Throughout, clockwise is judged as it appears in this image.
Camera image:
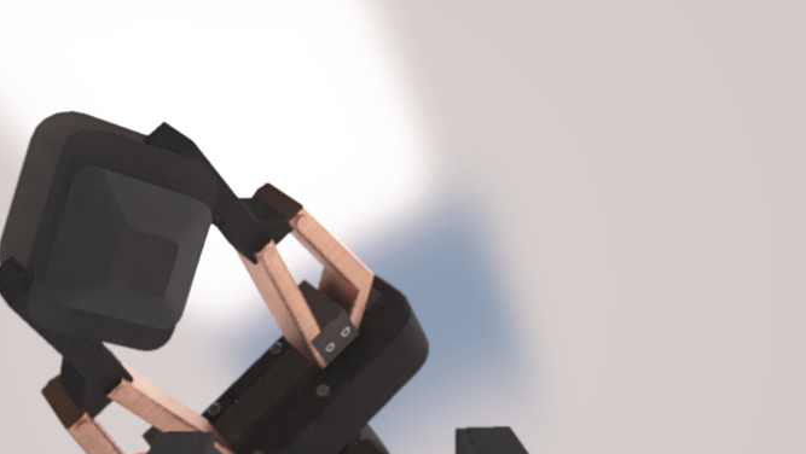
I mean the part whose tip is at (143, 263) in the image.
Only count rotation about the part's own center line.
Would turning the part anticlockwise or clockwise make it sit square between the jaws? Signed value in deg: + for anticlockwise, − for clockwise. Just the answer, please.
-30.7
